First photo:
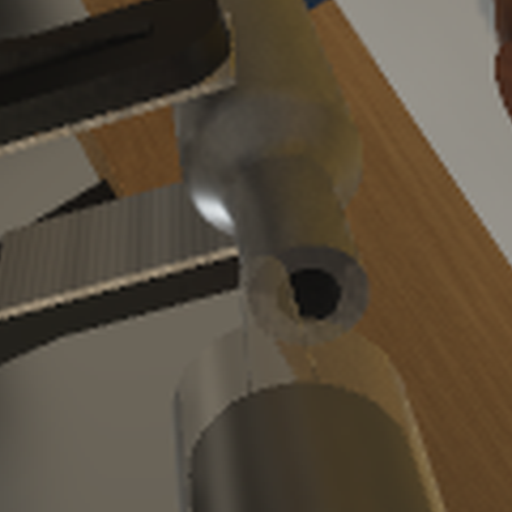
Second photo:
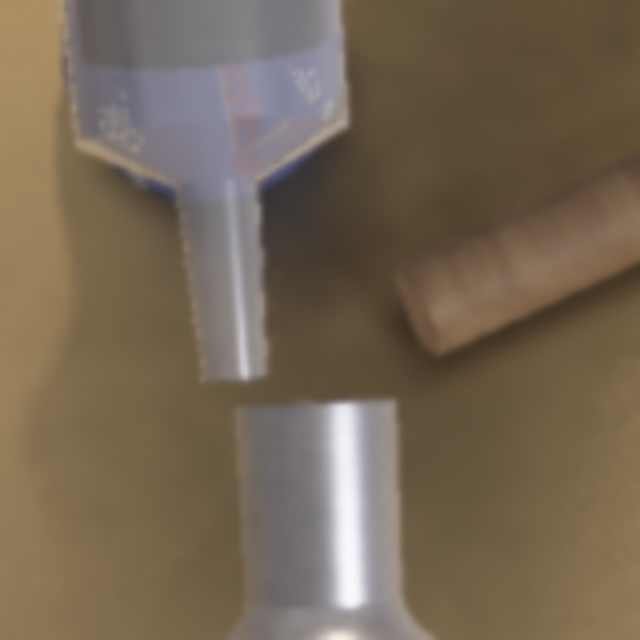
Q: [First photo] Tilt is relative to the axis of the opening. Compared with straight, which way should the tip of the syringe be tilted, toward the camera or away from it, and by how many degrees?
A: Toward the camera, 2°

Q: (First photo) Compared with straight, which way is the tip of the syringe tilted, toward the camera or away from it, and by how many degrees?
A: Away from the camera, 2°

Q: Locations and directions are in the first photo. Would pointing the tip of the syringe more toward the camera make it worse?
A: No

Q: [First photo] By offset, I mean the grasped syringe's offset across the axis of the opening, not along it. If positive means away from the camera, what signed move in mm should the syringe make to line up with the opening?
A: +5.0 mm

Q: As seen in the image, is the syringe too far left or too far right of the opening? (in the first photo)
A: Too far left

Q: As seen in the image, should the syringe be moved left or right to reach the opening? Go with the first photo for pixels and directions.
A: Right
